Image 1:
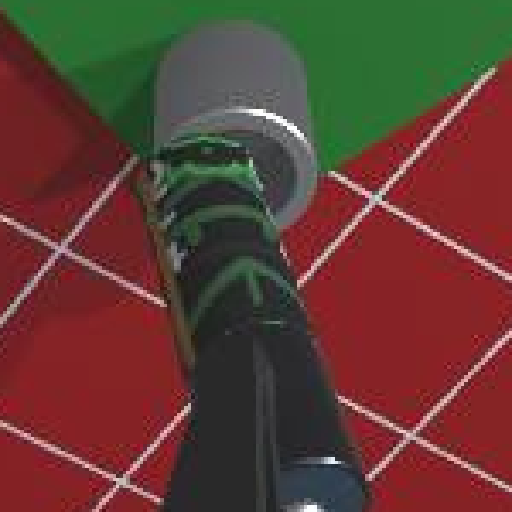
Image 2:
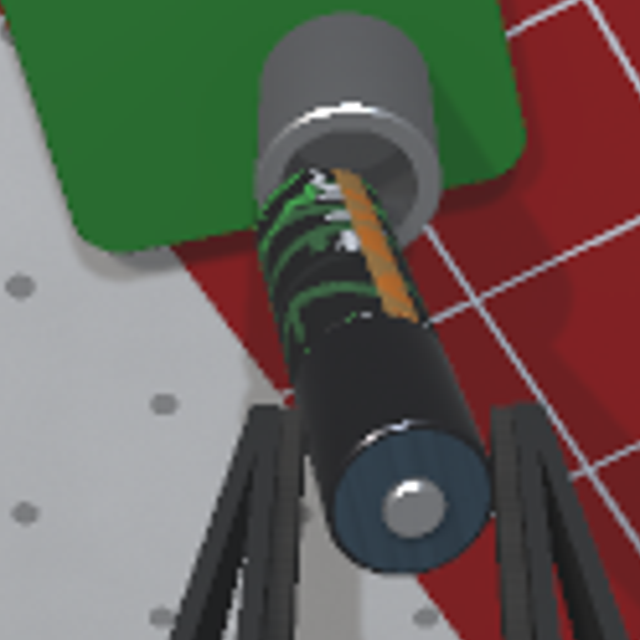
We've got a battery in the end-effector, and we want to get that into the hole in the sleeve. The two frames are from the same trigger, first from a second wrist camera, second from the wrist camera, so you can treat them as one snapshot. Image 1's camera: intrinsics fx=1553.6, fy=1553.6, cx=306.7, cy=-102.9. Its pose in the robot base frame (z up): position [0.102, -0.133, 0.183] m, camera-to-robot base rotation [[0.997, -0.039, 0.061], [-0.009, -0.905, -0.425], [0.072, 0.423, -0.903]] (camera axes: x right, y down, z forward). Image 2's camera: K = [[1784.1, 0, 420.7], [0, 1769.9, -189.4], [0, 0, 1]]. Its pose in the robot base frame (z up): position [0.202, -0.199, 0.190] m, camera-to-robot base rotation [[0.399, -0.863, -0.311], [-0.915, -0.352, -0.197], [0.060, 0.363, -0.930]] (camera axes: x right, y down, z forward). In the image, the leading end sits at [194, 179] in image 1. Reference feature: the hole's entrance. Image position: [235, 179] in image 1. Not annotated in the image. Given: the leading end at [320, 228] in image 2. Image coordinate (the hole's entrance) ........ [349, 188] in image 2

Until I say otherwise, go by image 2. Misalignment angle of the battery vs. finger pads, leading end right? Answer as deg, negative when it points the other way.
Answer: -11
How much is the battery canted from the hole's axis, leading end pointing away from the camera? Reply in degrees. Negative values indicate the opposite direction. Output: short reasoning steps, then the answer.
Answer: Leading end at [320, 228]
50 mm back along its center line: [412, 502]
If it were straight, that would be at [324, 581]
The difference has a component of 65.3 px closer to the camera
At about 9.53 px/mm, that's 65.3 / 9.53 = 6.9 mm
Its tail end leans asin(6.9 / 50) = 8° that way, so its leading end points farther from the camera
=> 8
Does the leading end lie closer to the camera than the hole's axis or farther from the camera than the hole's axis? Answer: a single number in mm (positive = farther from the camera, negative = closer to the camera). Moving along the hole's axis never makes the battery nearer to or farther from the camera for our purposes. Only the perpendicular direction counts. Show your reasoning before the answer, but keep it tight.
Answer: Image 2: leading end at [320, 228], hole at [349, 188]
Image 1: leading end at [194, 179], hole at [235, 179]
Let g be the gap along the axis, d the offset away from image 2's camera, and s the offset to the right in image 2
s ≈ -3.2 mm
In image 2 it looks 4.1 mm out along the axis: 0.55 g + 0.84 d + 0.01 s = 4.1
In image 1 it looks -4.9 mm across the axis (right is positive): -0.92 d + 0.39 s = -4.9
Solving: g = 1.5 mm, d = 4.0 mm
=> 4.0
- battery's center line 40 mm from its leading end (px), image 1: [273, 434]
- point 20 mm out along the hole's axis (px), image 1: [241, 286]
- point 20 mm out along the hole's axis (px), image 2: [353, 302]
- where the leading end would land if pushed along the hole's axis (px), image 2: [319, 220]
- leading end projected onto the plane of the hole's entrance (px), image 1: [194, 172]
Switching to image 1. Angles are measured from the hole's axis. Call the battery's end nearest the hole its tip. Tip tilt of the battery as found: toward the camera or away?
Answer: As found, the tip is tilted 4° toward the camera.
